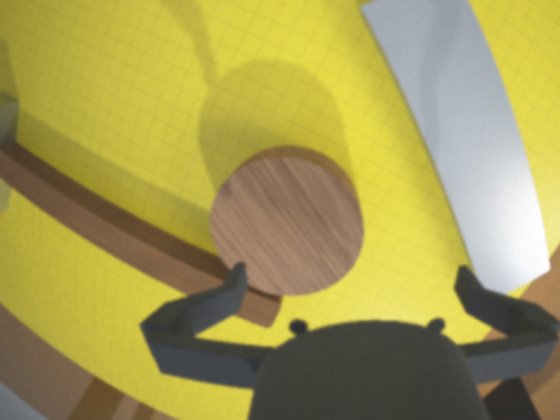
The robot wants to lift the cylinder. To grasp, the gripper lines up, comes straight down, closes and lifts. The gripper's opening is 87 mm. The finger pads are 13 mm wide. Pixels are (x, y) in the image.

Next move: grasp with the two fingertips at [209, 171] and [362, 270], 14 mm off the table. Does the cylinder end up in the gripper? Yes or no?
Yes
